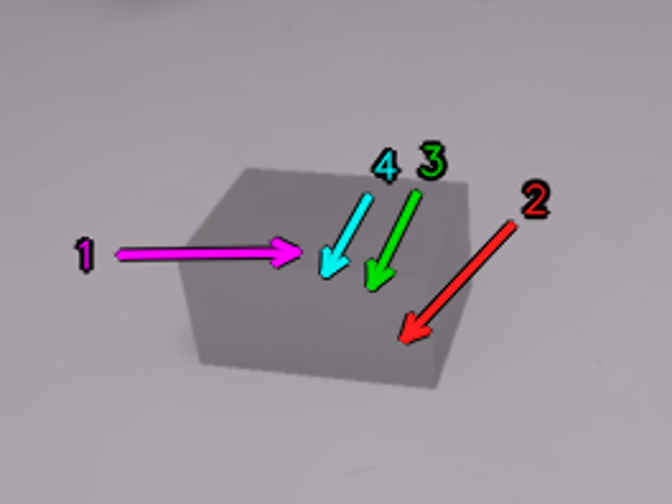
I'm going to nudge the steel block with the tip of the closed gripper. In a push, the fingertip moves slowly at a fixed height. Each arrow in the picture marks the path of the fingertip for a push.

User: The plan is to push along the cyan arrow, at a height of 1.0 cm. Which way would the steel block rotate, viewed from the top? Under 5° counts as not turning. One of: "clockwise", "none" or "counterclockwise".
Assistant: counterclockwise
